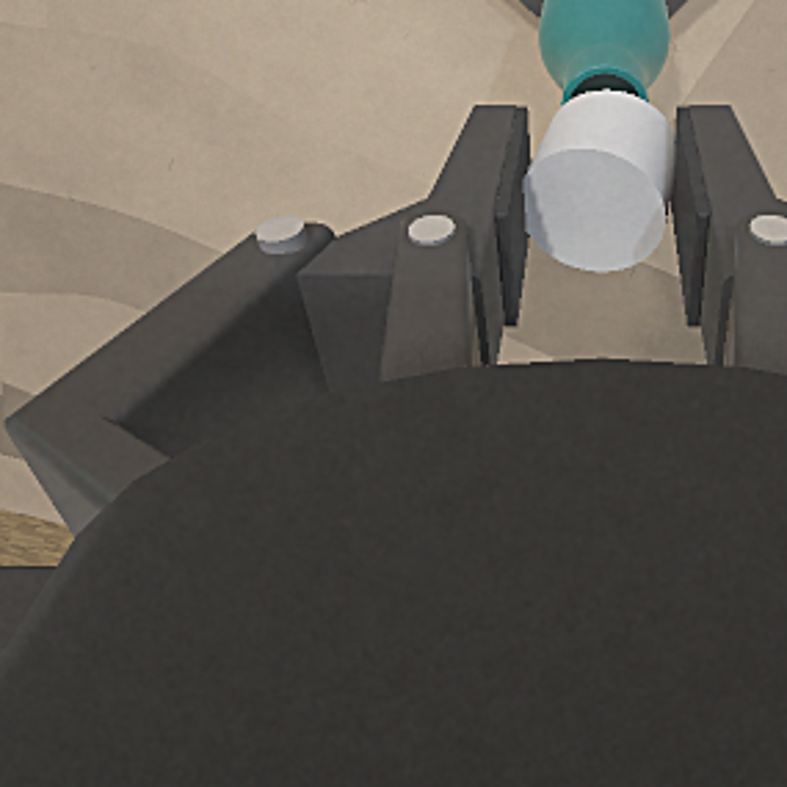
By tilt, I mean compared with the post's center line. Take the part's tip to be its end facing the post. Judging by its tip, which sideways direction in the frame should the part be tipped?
Left
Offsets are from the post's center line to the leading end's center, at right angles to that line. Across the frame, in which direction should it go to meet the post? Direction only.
left
